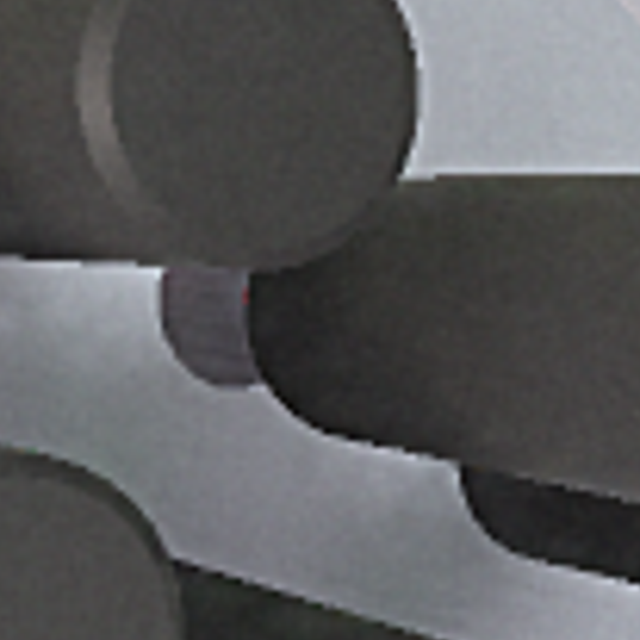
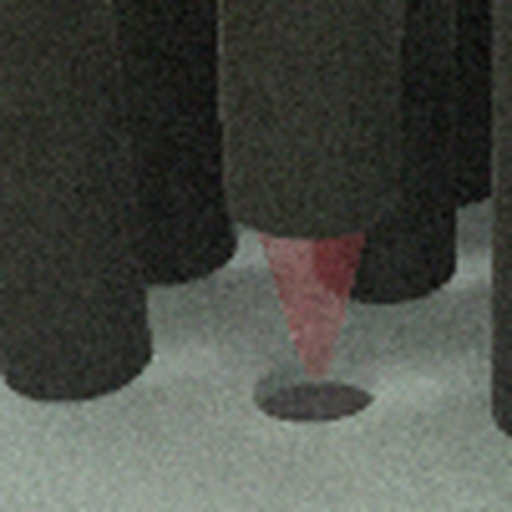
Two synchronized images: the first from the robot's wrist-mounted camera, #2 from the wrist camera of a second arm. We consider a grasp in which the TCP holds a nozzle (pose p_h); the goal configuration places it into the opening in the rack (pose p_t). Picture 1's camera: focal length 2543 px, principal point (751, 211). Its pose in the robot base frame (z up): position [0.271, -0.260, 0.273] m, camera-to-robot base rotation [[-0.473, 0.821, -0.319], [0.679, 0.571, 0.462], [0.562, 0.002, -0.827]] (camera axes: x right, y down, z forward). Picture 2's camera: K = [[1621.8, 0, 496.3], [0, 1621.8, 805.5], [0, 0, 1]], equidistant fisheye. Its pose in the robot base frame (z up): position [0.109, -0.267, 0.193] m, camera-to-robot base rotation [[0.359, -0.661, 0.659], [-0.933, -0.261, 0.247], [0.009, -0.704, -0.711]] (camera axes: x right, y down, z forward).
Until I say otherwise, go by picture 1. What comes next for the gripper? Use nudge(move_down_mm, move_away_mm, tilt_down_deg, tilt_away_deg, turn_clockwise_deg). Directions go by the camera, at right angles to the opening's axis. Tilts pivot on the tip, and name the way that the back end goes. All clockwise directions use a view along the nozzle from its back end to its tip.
nudge(0.1, 0.1, -1, 2, 0)
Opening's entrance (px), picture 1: (247, 298)
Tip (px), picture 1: (257, 297)
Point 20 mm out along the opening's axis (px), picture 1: (374, 308)
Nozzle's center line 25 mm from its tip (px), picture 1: (411, 312)
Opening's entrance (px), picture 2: (315, 390)
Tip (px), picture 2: (315, 373)
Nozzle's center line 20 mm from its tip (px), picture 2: (312, 191)
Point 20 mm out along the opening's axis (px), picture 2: (304, 212)
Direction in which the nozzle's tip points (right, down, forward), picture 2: [-0.04, 0.71, 0.70]
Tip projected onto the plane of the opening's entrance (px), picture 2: (317, 390)
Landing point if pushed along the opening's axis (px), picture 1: (245, 296)
